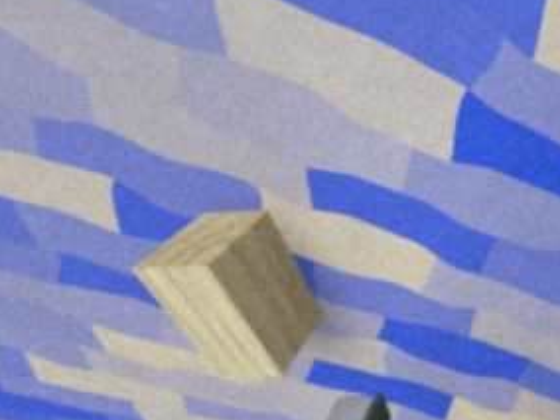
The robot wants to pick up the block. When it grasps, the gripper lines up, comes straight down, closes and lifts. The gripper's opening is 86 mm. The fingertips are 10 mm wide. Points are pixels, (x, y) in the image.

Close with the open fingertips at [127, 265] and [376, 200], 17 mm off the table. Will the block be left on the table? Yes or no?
Yes
